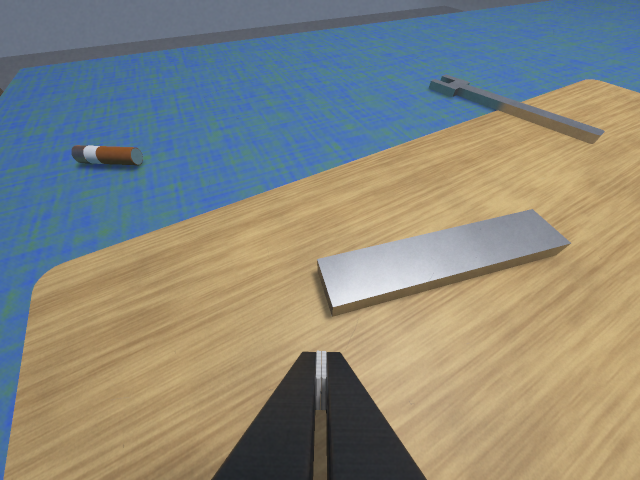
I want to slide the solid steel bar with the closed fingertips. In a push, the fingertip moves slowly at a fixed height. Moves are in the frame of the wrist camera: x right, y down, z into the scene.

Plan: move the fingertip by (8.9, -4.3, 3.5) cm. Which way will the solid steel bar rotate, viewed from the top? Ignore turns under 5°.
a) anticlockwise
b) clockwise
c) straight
c

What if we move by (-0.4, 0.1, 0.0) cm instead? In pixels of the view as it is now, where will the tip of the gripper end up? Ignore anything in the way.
(312, 367)

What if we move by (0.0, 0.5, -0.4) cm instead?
(321, 382)

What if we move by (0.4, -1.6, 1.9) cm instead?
(328, 316)

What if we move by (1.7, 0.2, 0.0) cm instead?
(360, 370)

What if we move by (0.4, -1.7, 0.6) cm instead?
(329, 322)
